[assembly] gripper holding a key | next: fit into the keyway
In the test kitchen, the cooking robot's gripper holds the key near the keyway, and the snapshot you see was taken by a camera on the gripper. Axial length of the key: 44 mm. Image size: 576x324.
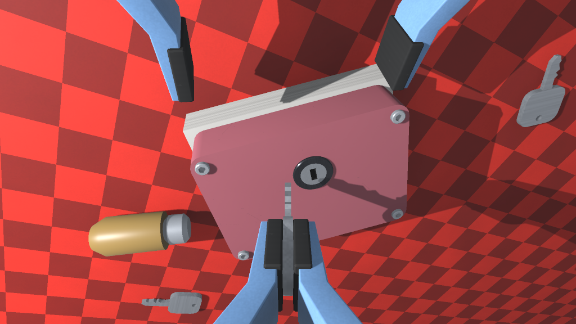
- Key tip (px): [287, 183]
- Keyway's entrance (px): [313, 174]
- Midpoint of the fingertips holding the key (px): [287, 241]
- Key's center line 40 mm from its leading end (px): [287, 277]
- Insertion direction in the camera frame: [-0.16, -0.58, 0.80]
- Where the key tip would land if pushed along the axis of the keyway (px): [284, 171]
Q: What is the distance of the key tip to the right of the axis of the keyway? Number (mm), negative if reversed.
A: -12.1
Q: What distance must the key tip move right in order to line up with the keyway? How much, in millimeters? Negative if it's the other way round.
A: 12.1
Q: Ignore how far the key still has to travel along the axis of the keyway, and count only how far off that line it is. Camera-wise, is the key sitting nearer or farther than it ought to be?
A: nearer
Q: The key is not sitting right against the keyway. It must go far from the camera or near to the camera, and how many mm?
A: Far from the camera, by 6.6 mm.
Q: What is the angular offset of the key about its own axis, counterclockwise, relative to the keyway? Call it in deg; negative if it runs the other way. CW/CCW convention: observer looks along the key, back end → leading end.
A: -10
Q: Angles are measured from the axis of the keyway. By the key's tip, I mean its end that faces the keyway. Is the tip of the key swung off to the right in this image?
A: Yes.
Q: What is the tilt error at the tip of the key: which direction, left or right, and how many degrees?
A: Right, 13°
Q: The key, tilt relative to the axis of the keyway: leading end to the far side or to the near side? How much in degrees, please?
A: Near side, 13°
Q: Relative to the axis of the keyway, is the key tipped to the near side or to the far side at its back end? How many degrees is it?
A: Far side, 13°
